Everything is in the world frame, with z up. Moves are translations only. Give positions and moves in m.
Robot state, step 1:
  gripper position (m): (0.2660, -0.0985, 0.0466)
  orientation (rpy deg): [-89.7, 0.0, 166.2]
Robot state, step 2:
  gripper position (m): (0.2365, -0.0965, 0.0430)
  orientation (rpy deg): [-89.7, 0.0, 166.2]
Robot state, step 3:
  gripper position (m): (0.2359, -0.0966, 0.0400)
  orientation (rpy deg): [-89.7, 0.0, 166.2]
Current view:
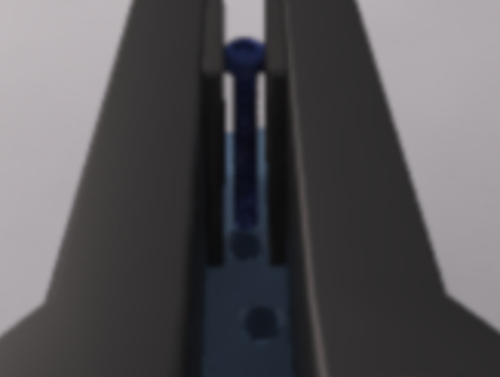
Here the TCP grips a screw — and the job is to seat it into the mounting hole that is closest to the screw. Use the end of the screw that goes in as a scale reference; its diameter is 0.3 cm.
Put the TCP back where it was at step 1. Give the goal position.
(0.2660, -0.0985, 0.0466)
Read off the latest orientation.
[-89.7, 0.0, 166.2]
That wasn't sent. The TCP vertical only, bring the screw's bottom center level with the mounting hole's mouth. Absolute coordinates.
(0.2359, -0.0966, 0.0389)
